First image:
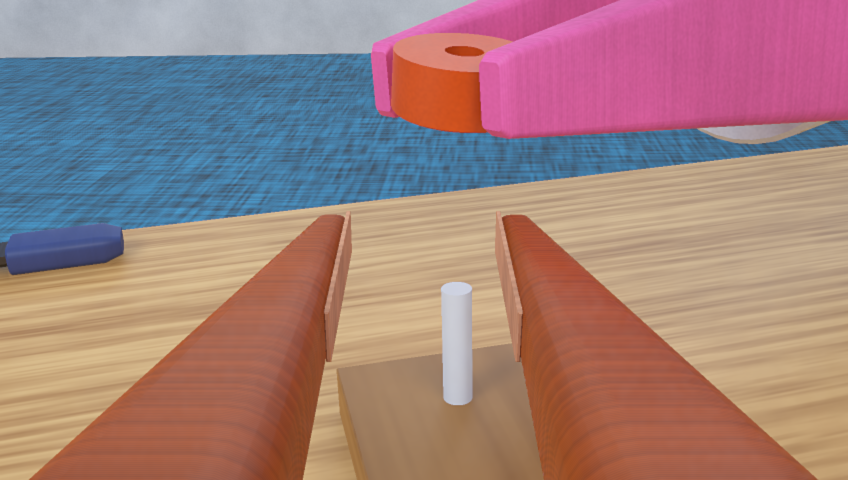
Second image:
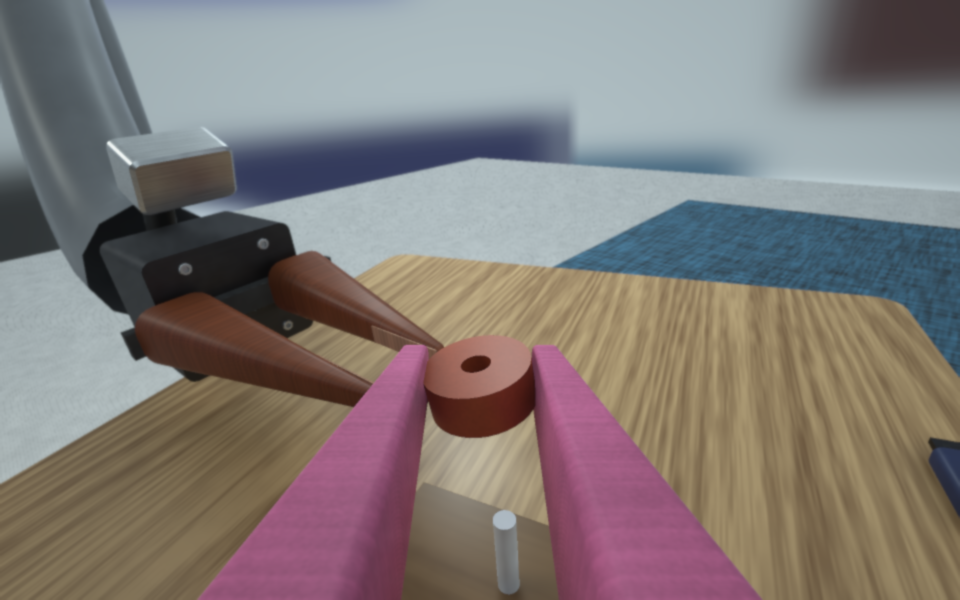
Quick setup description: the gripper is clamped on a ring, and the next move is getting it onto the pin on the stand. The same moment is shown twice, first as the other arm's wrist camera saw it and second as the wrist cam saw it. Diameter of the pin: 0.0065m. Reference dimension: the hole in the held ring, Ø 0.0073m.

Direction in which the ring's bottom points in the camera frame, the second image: [0.18, 0.89, 0.42]
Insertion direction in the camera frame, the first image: [0.03, 0.92, 0.39]
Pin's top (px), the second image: (504, 519)
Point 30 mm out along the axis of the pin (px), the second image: (498, 433)
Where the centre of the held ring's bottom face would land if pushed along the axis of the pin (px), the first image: (461, 294)
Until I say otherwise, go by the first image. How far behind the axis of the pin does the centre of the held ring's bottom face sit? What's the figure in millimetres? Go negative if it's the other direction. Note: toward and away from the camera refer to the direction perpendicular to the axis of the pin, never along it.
-3.0
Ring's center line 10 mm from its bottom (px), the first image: (463, 57)
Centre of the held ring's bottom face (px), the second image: (484, 401)
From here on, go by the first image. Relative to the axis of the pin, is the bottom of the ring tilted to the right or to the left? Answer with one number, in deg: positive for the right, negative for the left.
-5
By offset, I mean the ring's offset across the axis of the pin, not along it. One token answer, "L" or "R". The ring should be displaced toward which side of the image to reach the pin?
L
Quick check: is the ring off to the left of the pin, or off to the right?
It's off to the right.
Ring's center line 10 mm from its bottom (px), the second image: (476, 367)
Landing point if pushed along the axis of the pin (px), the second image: (493, 516)
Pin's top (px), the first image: (456, 288)
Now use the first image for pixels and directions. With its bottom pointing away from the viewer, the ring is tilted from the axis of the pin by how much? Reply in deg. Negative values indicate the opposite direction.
+5
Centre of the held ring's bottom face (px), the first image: (459, 109)
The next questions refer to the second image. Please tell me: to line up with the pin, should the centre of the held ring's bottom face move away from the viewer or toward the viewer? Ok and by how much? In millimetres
Toward, 1.2 mm
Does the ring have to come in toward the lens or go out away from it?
in
